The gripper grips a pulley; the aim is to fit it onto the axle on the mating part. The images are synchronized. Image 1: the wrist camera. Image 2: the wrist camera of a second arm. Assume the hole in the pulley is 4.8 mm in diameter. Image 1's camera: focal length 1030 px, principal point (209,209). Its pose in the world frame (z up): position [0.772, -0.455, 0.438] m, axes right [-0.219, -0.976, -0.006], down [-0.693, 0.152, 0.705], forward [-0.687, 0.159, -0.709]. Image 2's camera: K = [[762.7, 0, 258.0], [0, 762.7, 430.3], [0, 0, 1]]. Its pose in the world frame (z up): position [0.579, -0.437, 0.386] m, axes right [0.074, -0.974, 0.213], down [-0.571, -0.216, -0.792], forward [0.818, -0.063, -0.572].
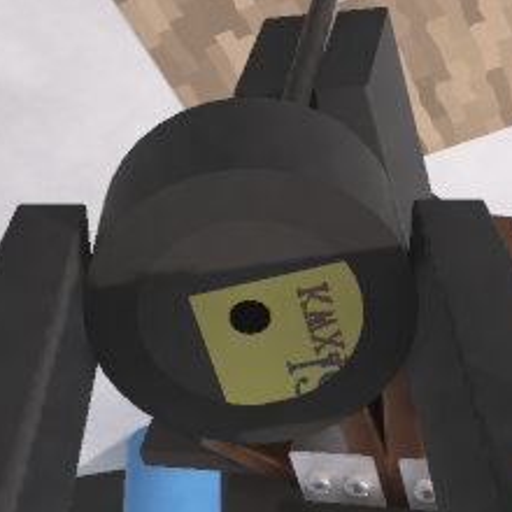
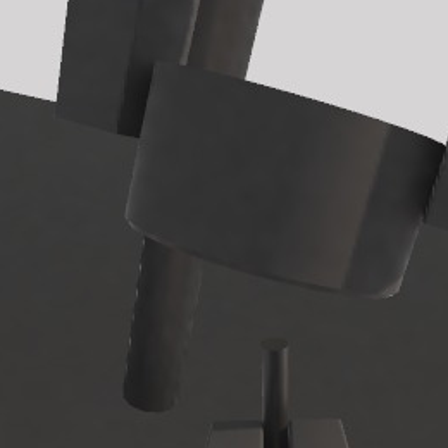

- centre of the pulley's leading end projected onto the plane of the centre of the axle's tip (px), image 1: (270,156)
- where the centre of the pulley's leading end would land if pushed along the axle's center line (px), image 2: (264,344)
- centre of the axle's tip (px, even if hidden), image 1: (280,155)
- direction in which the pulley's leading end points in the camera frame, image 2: [-0.26, 0.90, 0.34]
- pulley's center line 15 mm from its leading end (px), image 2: (292,141)
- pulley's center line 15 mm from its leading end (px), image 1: (249,295)
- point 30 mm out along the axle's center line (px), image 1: (230,329)
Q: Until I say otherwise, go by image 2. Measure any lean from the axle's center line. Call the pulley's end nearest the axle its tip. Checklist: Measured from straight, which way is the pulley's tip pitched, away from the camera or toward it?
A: The tip is pitched 14° toward the camera.
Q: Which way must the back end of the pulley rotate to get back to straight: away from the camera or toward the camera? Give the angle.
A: Toward the camera, 14°
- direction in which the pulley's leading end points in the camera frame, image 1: [0.03, -0.50, 0.87]
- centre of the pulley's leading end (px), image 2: (262,255)
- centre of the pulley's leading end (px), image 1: (248,229)
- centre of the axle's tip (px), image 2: (274,344)
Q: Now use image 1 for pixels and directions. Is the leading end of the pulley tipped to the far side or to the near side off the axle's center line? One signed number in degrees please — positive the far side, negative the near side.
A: 20
